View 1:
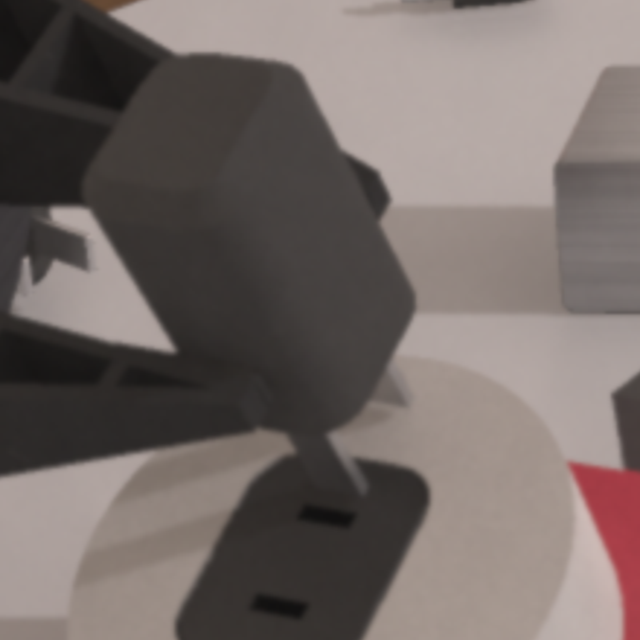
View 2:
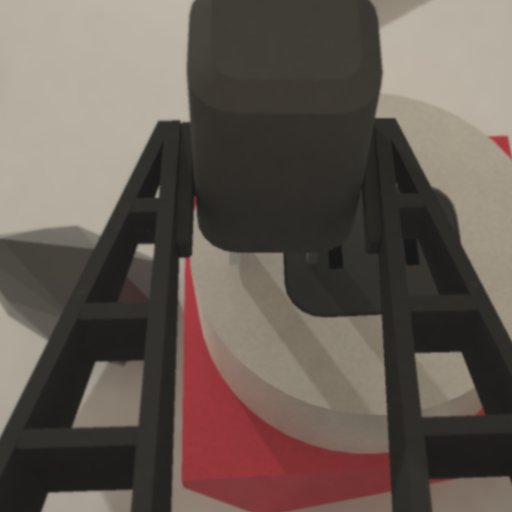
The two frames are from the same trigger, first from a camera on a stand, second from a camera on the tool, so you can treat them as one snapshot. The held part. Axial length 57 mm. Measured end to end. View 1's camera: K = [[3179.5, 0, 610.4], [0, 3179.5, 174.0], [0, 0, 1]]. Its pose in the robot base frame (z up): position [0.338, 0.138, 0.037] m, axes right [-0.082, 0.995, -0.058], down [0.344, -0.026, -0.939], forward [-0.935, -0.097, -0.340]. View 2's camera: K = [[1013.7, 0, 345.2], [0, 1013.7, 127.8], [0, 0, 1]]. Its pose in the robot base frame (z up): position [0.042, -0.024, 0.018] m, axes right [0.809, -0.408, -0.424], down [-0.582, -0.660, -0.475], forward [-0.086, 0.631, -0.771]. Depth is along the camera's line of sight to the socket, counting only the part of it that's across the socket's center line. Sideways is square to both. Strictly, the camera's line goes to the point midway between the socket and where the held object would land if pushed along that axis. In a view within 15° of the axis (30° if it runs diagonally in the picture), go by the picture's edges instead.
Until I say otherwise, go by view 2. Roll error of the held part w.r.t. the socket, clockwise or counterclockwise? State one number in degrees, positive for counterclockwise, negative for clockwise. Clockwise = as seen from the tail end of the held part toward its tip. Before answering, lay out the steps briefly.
Across its tip, its midline runs from (229, 248) to (315, 247)
Matched to the socket, that would run from (229, 249) to (315, 246)
So it's rolled about 2° clockwise
So: -2
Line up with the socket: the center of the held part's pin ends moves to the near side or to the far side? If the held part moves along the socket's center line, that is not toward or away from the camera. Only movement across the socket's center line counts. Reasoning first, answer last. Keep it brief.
View 2: tip at (272, 247), socket at (372, 247)
View 1: tip at (367, 444), socket at (303, 560)
Let g be the gap along the axis, d the offset away from view 2's camera, and s the offset to the right in view 2
s ≈ -16.6 mm
In view 2 it looks -2.7 mm out along the axis: 0.46 g + 0.88 d + 0.09 s = -2.7
In view 1 it looks 8.0 mm out along the axis: 0.68 g - 0.61 d - 0.41 s = 8.0
Solving: g = 0.4 mm, d = -1.6 mm
So: Far side
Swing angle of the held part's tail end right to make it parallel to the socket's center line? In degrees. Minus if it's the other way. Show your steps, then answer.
Tip at (272, 247)
50 mm back along its center line: (283, 63)
If it were straight, that would be at (268, 64)
The difference has a component of 15.4 px right
At about 8.03 px/mm, that's 15.4 / 8.03 = 1.9 mm
Its tail end leans asin(1.9 / 50) = 2° that way, so its tip points left
So: -2
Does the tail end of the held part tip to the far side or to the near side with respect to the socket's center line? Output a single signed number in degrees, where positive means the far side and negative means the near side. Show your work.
Tip at (272, 247)
50 mm back along its center line: (283, 63)
If it were straight, that would be at (268, 64)
The difference has a component of 1.5 px to the far side
At about 6.4 px/mm, that's 1.5 / 6.4 = 0.2 mm
Its tail end leans asin(0.2 / 50) = 0° that way
So: 0
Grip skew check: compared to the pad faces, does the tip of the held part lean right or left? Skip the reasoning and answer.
Left
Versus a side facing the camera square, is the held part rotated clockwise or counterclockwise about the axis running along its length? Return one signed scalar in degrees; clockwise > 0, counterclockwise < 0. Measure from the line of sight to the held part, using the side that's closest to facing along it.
-3
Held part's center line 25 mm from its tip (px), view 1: (292, 311)
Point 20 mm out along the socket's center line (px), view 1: (242, 452)
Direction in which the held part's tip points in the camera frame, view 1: [0.28, 0.65, 0.71]
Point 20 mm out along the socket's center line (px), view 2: (382, 186)
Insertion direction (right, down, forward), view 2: [-0.05, 0.56, 0.83]
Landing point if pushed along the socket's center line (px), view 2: (272, 249)
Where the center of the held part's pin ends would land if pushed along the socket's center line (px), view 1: (368, 446)
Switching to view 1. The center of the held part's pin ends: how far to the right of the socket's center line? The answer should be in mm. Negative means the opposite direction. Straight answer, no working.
12.6
